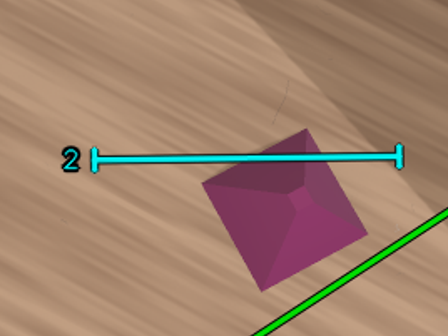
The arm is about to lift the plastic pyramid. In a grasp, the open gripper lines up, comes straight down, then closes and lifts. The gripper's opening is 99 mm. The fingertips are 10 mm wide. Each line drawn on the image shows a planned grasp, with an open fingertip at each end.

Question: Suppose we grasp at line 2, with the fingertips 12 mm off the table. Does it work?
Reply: No.
